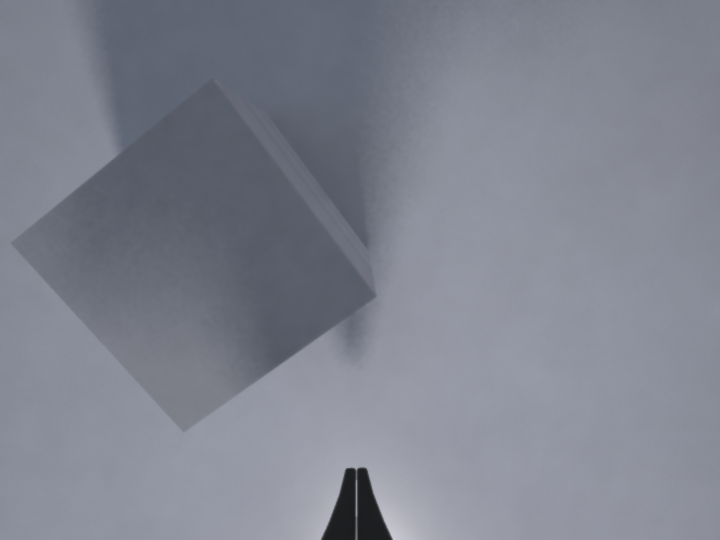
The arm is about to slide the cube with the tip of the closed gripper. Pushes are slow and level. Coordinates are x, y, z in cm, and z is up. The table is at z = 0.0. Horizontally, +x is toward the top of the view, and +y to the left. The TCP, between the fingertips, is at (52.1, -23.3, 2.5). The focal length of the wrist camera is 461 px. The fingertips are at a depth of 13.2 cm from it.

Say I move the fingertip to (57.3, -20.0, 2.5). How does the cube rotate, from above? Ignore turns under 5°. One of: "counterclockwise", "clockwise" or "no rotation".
clockwise

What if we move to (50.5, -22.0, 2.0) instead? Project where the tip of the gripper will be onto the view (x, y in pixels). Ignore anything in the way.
(313, 520)

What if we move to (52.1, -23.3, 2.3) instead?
(356, 478)

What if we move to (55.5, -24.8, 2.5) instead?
(410, 372)
